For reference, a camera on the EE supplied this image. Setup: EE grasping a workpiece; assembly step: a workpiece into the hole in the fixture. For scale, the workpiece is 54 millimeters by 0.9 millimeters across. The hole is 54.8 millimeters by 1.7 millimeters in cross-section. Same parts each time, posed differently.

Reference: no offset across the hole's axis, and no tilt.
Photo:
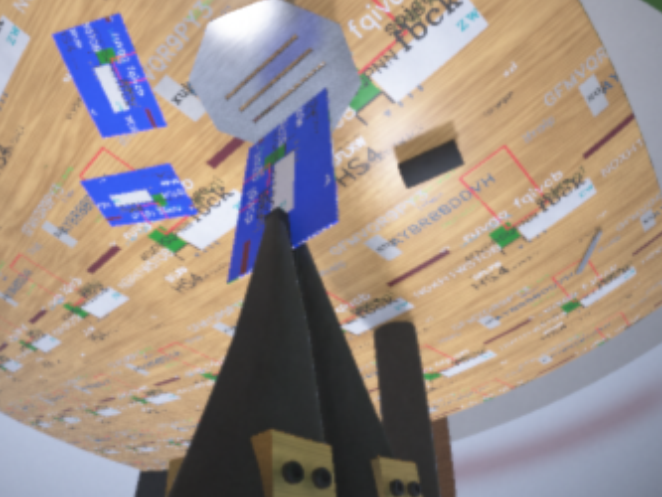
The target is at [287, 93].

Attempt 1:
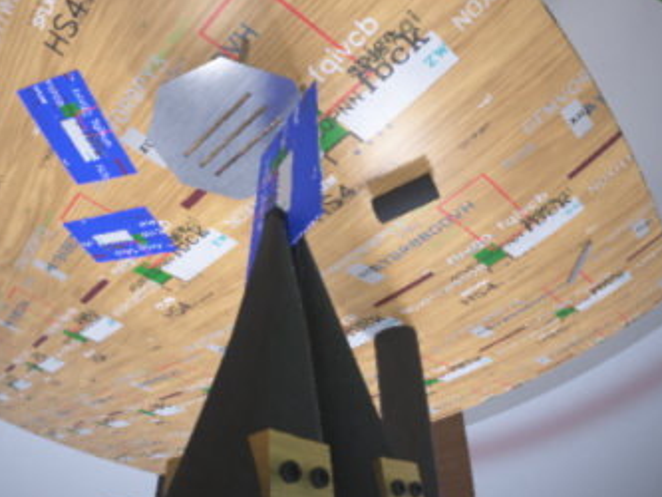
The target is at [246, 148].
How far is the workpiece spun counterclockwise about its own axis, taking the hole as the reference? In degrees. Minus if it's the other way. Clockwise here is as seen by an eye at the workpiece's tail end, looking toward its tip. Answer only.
13

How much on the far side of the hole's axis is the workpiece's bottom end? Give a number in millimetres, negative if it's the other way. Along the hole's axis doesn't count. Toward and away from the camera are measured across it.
-23.0

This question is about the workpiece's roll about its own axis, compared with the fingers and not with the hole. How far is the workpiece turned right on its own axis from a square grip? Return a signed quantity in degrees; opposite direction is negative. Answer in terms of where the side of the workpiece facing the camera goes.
-16

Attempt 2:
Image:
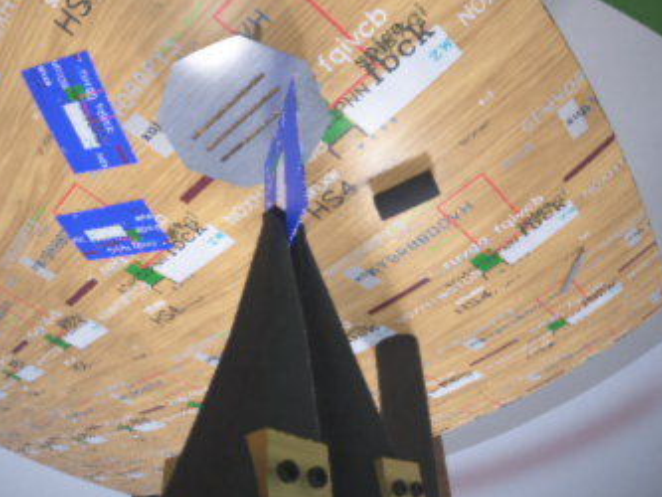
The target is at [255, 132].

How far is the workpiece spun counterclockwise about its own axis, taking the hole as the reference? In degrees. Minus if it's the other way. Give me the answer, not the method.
30

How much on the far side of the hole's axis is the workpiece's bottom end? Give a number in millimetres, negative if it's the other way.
-12.9

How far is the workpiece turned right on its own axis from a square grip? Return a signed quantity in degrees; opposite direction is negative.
-30

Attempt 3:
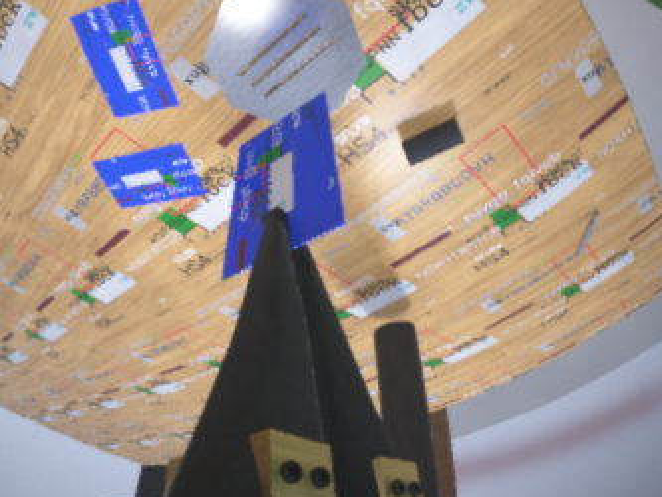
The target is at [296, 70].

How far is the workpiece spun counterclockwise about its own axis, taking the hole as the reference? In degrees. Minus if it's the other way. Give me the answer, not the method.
-7

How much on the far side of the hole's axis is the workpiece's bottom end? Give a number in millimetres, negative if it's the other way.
5.6

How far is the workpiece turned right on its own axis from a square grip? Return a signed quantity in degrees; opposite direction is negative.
7

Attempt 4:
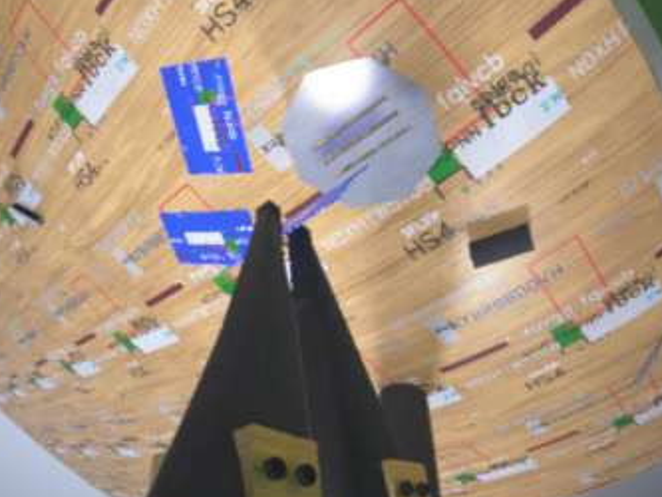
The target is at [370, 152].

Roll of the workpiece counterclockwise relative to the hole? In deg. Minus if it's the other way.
1

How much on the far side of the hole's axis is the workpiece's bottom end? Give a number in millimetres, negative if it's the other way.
14.8

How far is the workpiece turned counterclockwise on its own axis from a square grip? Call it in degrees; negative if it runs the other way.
-5

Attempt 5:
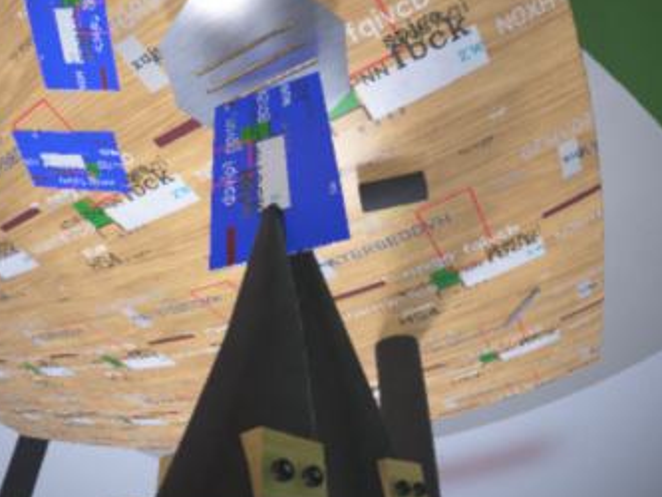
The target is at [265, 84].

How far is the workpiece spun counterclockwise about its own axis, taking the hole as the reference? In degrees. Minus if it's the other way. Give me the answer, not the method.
-8

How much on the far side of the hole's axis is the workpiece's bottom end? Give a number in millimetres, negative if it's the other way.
0.2

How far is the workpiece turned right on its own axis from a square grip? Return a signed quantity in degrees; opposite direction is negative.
23
